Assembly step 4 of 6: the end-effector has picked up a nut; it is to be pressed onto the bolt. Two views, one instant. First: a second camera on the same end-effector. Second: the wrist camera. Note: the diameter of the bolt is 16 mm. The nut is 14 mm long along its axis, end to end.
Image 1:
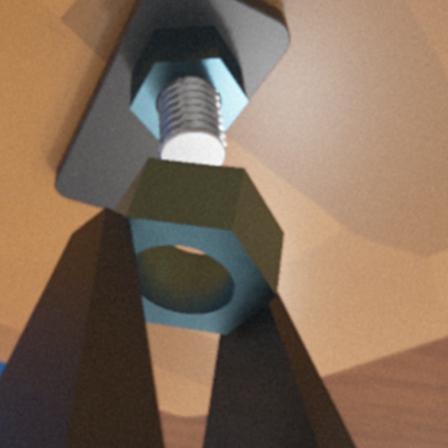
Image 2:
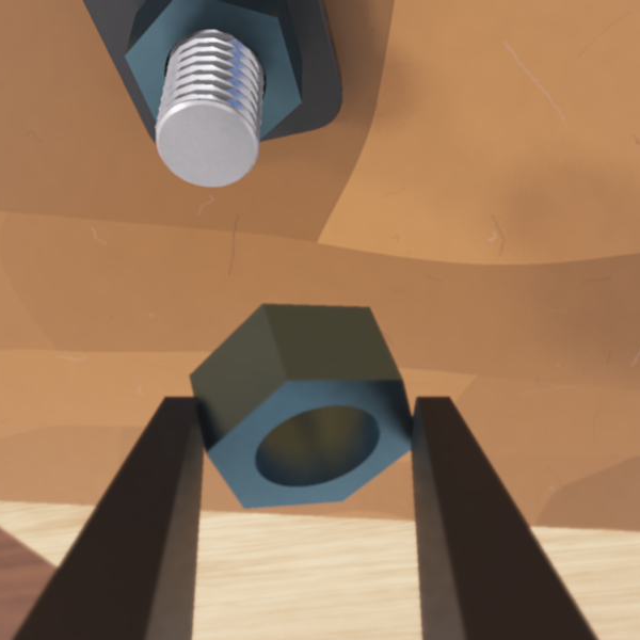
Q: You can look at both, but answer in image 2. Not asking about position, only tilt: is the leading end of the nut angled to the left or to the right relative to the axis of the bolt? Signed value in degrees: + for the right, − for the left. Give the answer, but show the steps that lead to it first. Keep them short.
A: Leading end at (293, 373)
10 mm back along its center line: (311, 427)
If it were straight, that would be at (292, 433)
The difference has a component of 18.3 px to the right
At about 7.51 px/mm, that's 18.3 / 7.51 = 2.4 mm
Its back end leans asin(2.4 / 10) = 14° that way, so its leading end points to the left
Answer: -14
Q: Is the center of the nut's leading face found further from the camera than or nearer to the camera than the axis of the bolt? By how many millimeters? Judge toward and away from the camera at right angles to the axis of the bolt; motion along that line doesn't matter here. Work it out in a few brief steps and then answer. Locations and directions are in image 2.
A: Image 2: leading end at (293, 373), bolt at (206, 147)
Image 1: leading end at (197, 220), bolt at (192, 156)
Let g be the gap along the axis, d the offset away from image 2's camera, and s the offset to the right in image 2
s ≈ 14.7 mm
In image 2 it looks 27.4 mm out along the axis: 0.6 g + 0.8 d - 0.08 s = 27.4
In image 1 it looks 10.7 mm out along the axis: 0.71 g - 0.43 d - 0.56 s = 10.7
Solving: g = 33.2 mm, d = 10.8 mm
Answer: further, 10.8 mm
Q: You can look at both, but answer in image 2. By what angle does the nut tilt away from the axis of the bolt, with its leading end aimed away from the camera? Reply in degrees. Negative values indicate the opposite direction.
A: 7
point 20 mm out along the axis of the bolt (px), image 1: (198, 224)
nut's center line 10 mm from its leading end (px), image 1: (185, 264)
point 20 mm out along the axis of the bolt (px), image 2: (195, 239)
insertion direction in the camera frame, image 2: [0.00, -0.82, 0.57]
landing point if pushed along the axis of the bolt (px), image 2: (295, 214)
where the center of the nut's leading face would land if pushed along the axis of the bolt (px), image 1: (187, 92)
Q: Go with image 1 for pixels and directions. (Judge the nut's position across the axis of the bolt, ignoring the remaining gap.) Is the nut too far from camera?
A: No
